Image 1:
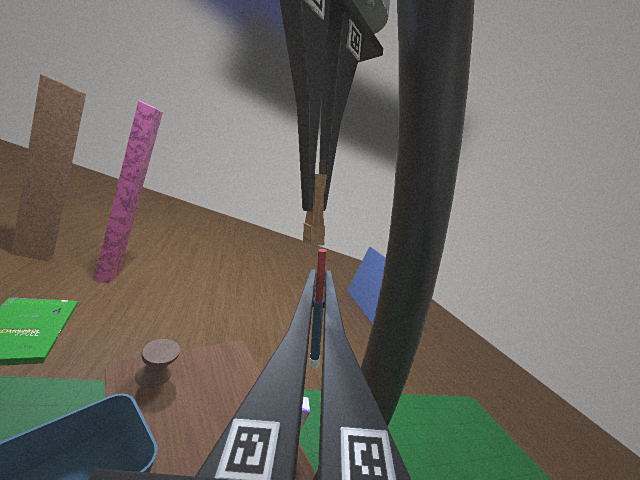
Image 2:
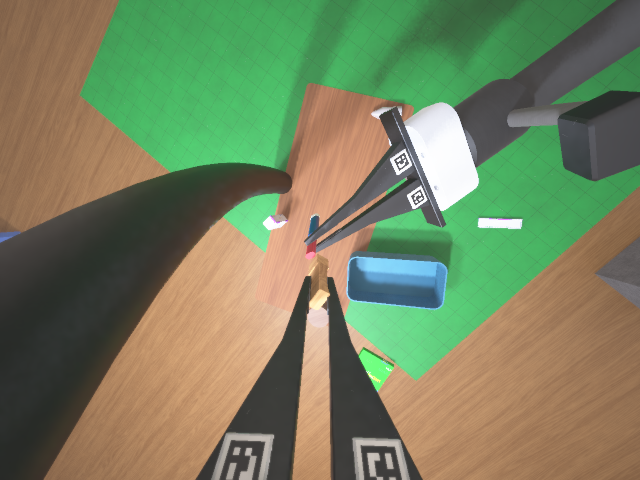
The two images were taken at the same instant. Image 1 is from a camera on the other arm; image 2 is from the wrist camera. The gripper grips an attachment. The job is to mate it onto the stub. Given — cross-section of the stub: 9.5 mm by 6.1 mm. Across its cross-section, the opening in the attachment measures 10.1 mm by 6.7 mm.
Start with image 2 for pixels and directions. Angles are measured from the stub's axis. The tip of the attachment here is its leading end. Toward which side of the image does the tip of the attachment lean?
Left
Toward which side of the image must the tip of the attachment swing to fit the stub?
Right
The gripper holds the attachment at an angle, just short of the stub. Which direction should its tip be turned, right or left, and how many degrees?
Right, 2 degrees
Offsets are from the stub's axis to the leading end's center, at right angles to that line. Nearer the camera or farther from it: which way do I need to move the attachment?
Nearer the camera.
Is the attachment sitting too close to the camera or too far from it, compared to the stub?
Too far
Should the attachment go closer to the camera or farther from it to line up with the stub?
Closer
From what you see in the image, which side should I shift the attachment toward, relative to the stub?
The left
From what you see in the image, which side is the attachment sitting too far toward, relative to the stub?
The right
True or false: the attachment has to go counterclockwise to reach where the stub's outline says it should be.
False.
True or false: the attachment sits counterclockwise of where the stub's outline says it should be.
True.
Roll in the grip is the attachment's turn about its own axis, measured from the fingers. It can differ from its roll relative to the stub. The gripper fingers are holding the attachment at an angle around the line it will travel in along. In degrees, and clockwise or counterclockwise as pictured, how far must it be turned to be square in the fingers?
30 degrees, counterclockwise
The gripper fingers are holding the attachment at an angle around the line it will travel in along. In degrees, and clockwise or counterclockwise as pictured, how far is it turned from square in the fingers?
30 degrees, clockwise
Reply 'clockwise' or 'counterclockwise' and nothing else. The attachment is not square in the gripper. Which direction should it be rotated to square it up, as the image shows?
counterclockwise
